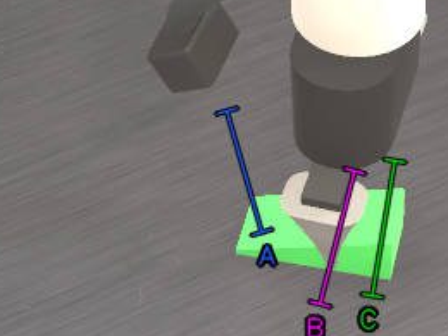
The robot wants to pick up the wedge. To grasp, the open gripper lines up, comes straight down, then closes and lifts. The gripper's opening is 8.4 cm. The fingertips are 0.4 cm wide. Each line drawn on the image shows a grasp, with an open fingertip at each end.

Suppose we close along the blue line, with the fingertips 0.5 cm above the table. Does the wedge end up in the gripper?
No.
